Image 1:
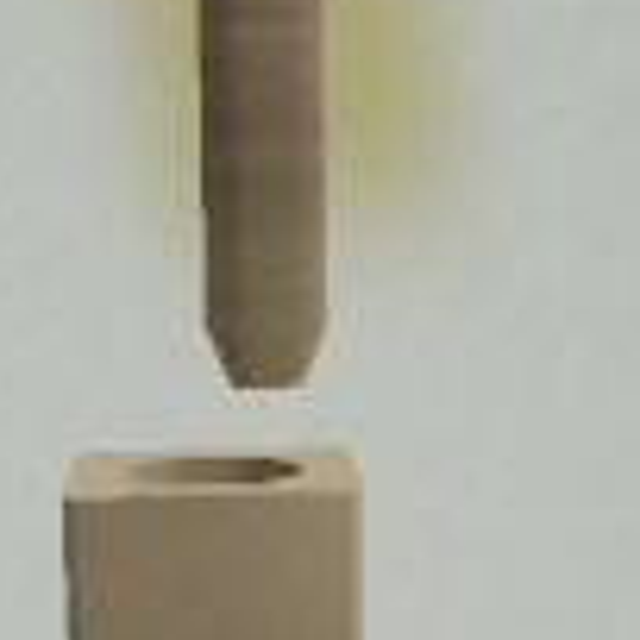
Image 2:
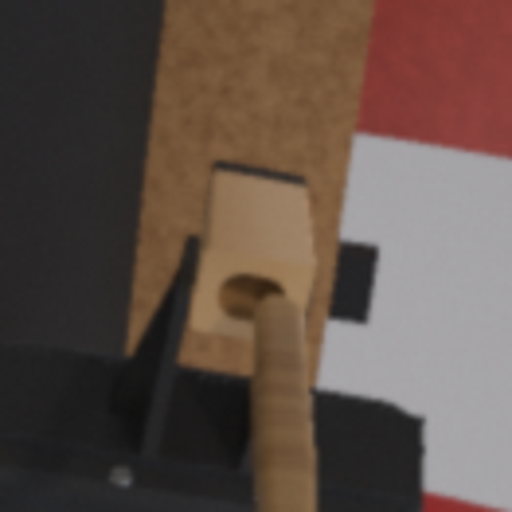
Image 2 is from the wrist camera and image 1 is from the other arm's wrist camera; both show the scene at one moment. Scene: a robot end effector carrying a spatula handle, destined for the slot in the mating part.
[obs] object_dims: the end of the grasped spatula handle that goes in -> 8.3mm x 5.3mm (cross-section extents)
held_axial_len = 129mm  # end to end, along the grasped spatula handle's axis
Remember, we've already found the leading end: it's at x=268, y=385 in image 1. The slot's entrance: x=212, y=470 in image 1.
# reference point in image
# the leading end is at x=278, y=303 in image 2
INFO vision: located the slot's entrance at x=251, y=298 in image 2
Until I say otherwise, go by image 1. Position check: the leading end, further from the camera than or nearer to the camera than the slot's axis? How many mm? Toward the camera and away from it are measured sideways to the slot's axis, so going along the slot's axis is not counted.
3 mm further
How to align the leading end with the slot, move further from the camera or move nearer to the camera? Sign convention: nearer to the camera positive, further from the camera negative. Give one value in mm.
3
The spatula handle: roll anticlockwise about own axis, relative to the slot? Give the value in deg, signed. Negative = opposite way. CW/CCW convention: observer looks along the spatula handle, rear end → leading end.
4
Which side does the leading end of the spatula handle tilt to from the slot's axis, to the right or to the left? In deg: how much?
0°
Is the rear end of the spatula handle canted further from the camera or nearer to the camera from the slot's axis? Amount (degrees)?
0°
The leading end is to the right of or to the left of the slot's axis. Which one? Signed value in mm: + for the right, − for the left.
4
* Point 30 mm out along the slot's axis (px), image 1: x=201, y=13
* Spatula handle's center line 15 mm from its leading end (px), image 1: x=263, y=161
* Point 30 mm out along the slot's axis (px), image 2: x=251, y=394
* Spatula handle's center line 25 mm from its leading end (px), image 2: x=280, y=384
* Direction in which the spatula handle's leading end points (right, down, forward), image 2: [-0.02, -0.61, 0.79]
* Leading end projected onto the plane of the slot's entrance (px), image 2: x=277, y=289
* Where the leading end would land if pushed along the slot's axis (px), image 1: x=269, y=461
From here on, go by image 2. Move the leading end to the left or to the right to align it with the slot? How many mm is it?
4 mm left
